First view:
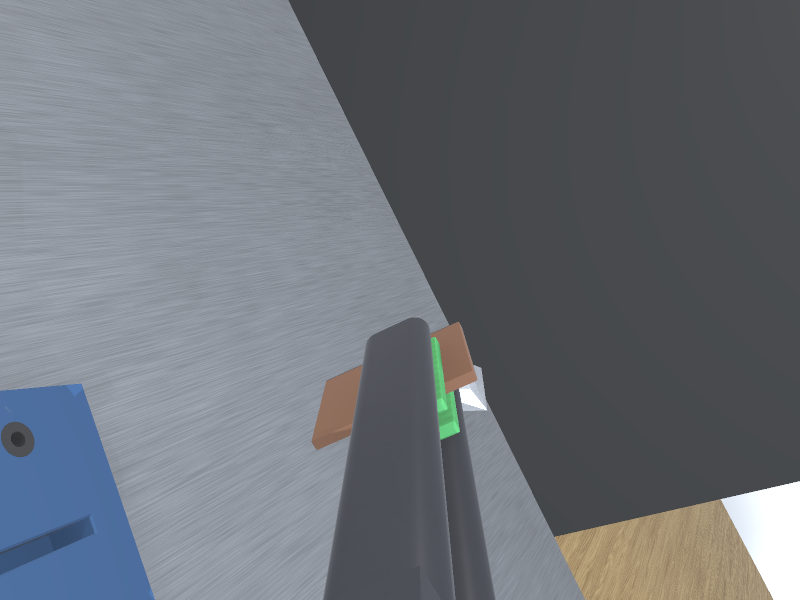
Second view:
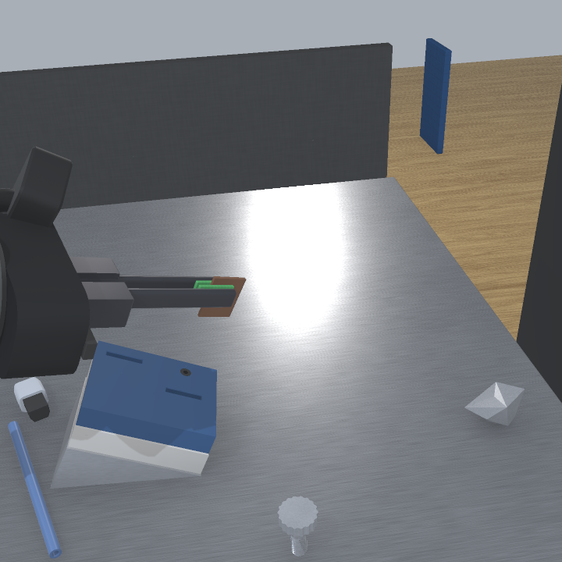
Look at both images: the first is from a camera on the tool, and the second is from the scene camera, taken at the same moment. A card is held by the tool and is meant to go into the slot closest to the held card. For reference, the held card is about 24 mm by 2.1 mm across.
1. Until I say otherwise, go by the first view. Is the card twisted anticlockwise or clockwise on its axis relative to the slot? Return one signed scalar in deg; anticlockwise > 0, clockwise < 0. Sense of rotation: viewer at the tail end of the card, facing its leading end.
+26

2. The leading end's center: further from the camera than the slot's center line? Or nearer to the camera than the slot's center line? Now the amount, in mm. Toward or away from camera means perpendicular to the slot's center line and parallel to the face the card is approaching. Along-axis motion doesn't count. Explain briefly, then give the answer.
The first view: leading end at (321, 412), slot at (50, 542)
The second view: leading end at (213, 316), slot at (184, 393)
Let g be the gap along the axis, d the offset away from the first view's camera, and s the offset downward in the first view
s ≈ -1.7 mm
In the first view it looks 48.9 mm out along the axis: 0.71 g + 0.7 d + 0.01 s = 48.9
In the second view it looks -0.7 mm across the axis (right is positive): 0.97 d + 0.22 s = -0.7
Solving: g = 69.2 mm, d = -0.3 mm
Answer: Nearer, 0.3 mm

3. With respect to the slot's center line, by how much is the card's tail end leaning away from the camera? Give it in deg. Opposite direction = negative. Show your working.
If it were straight, the card would be seen about 69° from end-on
It's seen about 71° from end-on
Its tail end leans 71 - 69 = 2° further from the camera, so its leading end points nearer to the camera
Answer: +2

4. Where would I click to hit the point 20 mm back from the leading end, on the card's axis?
(411, 372)

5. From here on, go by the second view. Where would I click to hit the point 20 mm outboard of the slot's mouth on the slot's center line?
(192, 372)

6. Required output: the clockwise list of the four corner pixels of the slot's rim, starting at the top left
(166, 387), (201, 395), (201, 399), (166, 391)

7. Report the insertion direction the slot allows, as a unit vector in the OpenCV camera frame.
[-0.36, 0.81, 0.47]

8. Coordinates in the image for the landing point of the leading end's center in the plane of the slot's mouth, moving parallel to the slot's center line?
(183, 391)

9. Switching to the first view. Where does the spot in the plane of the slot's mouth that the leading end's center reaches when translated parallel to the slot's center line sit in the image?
(47, 535)
